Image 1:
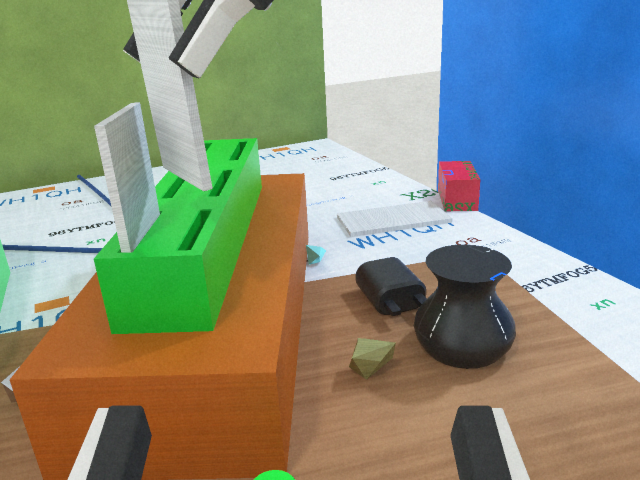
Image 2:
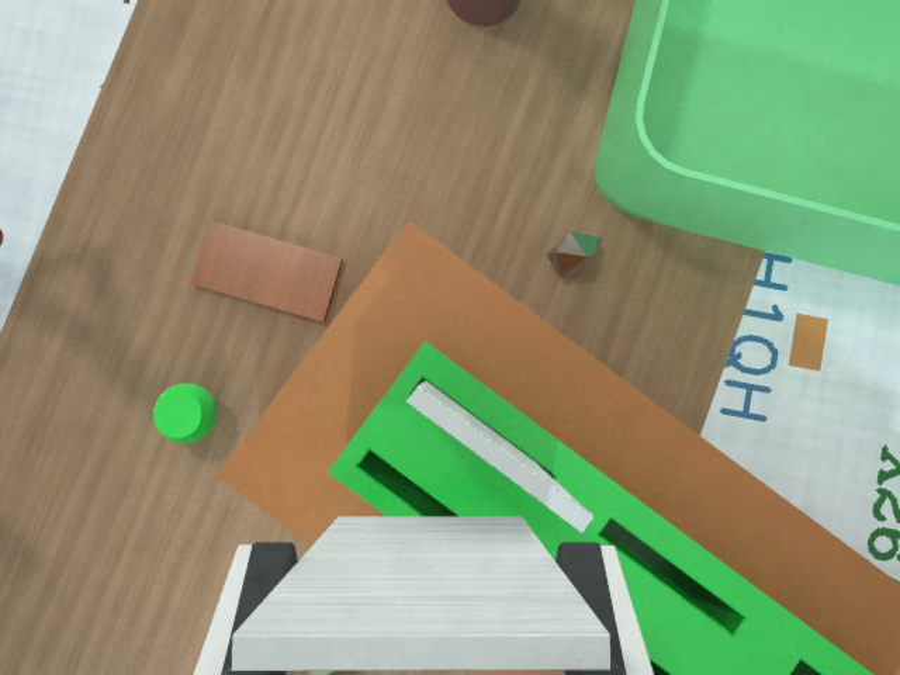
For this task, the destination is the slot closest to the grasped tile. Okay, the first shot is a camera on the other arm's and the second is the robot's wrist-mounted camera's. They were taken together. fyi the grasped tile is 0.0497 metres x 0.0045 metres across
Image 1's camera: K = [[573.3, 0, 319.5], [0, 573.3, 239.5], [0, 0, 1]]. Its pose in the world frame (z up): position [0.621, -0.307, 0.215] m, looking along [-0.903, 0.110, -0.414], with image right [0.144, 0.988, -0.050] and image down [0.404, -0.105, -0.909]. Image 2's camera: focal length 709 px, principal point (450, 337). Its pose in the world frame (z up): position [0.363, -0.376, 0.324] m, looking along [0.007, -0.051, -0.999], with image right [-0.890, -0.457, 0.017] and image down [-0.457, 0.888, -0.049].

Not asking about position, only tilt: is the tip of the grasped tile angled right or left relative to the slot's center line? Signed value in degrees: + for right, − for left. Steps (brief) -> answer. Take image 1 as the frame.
Tip at (186, 177)
50 mm back along its center line: (165, 73)
If it were straight, that would be at (170, 72)
The difference has a component of 4.9 px left
At about 2.27 px/mm, that's 4.9 / 2.27 = 2.2 mm
Its back end leans asin(2.2 / 50) = 3° that way, so its tip points right
Answer: 3
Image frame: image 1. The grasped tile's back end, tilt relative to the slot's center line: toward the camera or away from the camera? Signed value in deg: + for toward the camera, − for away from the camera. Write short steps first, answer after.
If it were straight, the grasped tile would be seen about 73° from end-on
It's seen about 72° from end-on
Its back end leans 73 - 72 = 1° toward the camera, so its tip points away from the camera
Answer: 1
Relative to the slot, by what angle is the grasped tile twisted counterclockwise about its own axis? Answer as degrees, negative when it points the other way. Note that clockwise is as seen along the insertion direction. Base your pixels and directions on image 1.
36
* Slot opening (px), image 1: (195, 228)
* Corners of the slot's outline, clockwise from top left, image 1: (199, 209), (211, 209), (190, 249), (176, 250)
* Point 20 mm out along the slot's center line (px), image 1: (189, 190)
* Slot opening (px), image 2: (429, 508)
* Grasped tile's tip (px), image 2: (430, 525)
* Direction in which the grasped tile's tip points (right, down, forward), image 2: [-0.02, 0.09, 1.00]
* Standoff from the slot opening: 26.9 mm
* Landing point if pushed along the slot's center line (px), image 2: (431, 506)
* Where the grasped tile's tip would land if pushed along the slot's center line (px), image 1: (194, 228)
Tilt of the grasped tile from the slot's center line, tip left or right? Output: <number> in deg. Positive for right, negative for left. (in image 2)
0
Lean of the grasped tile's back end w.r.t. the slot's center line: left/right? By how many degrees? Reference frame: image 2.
0°
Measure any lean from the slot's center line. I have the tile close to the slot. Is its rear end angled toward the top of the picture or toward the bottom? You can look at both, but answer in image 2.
Top
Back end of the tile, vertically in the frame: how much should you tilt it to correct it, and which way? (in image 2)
3°, down
